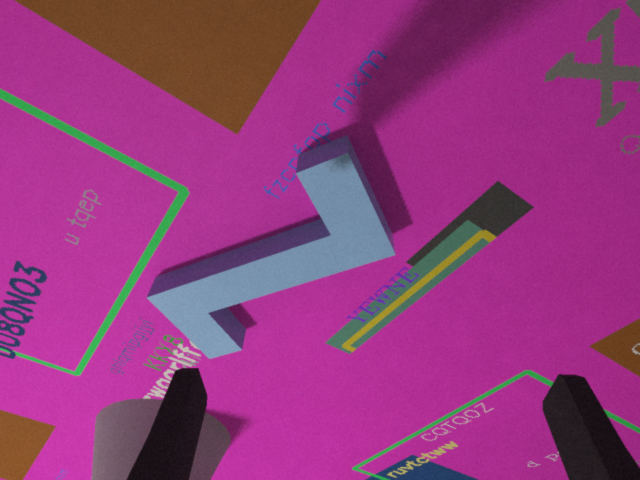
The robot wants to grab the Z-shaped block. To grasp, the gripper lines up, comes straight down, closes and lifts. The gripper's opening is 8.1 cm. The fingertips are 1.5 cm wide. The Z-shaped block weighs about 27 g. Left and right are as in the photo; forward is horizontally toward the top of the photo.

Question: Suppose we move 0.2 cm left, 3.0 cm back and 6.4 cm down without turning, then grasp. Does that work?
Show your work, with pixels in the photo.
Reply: Open fingertips: [250, 280] and [458, 282]
Their height above the table: 0.6 cm
Way in: a finger hits the Z-shaped block at [236, 279].
Answer: No.
